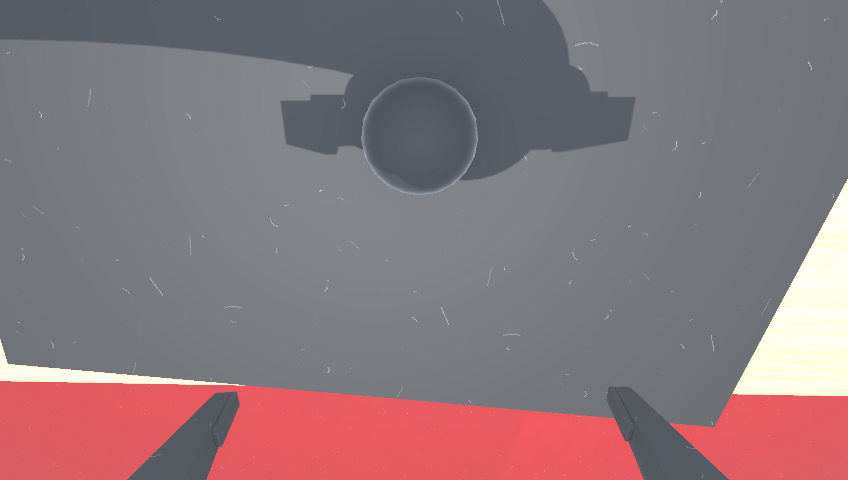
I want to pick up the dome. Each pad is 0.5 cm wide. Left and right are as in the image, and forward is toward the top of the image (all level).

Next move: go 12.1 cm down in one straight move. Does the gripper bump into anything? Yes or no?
No
